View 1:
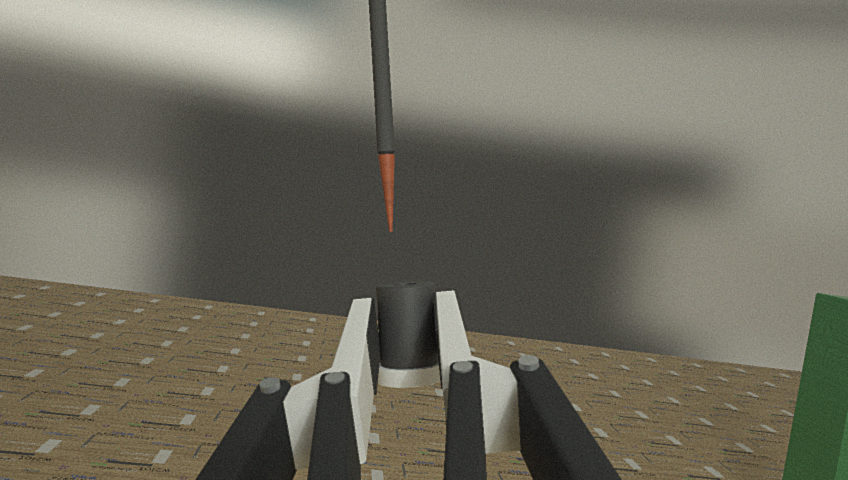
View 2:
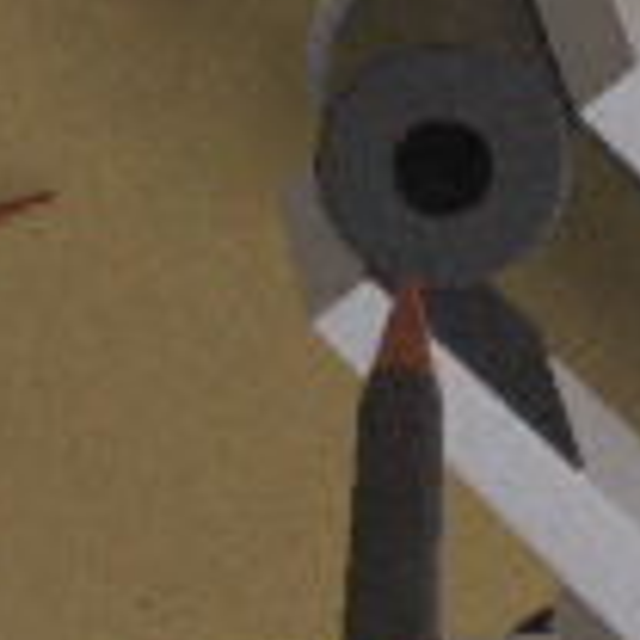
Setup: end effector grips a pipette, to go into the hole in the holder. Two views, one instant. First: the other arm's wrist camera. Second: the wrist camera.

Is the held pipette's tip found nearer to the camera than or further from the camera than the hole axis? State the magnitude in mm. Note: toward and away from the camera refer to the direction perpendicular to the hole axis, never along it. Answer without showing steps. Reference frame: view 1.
0.4 mm nearer
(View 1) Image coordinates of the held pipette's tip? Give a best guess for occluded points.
(390, 231)
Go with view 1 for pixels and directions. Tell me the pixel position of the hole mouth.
(404, 284)
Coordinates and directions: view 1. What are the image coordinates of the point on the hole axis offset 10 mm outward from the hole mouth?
(402, 251)
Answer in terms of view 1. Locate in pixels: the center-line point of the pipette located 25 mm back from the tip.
(385, 149)
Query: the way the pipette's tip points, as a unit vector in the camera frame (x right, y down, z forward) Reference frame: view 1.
[0.06, 1.00, 0.02]
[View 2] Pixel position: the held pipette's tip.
(407, 278)
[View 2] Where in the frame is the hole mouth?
(442, 168)
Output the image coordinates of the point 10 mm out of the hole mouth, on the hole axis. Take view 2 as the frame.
(441, 212)
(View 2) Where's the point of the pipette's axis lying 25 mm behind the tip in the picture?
(401, 411)
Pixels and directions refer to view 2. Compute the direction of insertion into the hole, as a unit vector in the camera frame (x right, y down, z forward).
[0.01, -0.37, 0.93]
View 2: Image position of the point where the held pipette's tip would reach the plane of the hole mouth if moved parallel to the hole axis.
(411, 203)
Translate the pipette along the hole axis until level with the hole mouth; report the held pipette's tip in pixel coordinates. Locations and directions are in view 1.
(393, 284)
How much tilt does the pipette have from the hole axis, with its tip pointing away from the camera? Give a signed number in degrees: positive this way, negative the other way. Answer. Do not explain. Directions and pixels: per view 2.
0.0
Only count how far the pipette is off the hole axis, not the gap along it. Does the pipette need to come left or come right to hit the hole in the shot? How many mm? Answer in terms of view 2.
Right, 2.1 mm
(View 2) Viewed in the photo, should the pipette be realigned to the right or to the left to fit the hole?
Right
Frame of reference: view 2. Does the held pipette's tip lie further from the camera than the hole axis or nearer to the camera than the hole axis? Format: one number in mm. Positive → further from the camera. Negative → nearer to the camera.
2.6
